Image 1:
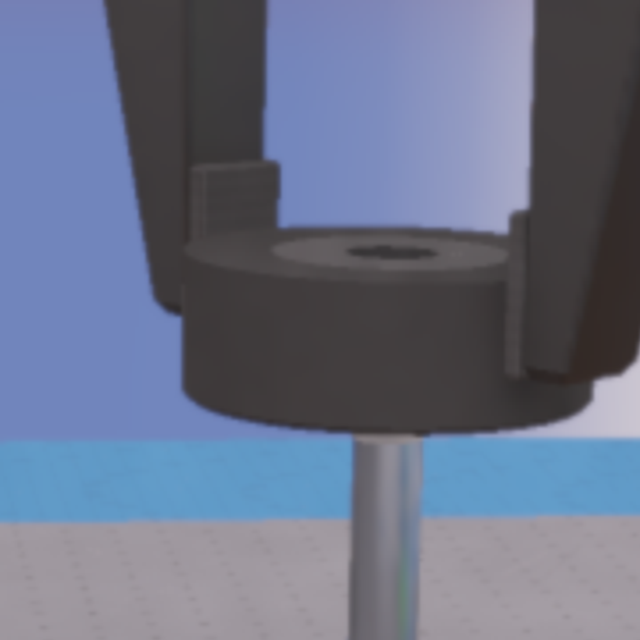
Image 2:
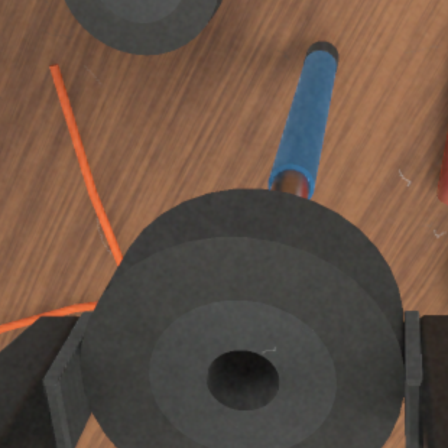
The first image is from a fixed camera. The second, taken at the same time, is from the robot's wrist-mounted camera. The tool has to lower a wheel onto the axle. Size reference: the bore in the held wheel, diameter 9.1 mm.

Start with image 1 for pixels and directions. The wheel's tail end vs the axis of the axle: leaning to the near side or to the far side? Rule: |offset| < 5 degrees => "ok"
ok
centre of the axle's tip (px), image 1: (387, 437)
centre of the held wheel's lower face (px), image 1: (388, 398)
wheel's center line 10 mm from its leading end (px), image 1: (390, 296)
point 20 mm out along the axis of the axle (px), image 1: (393, 232)
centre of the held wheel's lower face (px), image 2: (258, 317)
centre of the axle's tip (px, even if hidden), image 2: (262, 303)
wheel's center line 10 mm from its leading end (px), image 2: (248, 360)
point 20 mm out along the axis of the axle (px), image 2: (241, 391)
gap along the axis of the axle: 3.8 mm
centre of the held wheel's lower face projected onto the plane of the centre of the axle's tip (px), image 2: (262, 303)
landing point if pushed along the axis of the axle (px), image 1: (387, 437)
